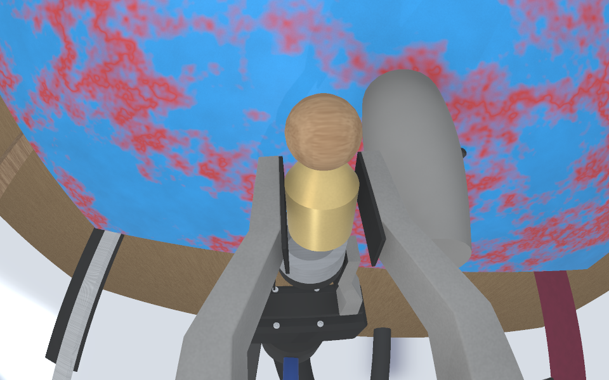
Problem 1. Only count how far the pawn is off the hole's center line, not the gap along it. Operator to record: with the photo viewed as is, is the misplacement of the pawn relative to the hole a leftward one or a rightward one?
Rightward
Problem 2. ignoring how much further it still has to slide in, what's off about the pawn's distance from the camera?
it's too close
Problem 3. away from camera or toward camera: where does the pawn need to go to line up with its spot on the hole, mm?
away from camera, 8.7 mm
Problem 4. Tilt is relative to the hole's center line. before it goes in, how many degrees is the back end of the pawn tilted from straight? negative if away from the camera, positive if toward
-2.8°
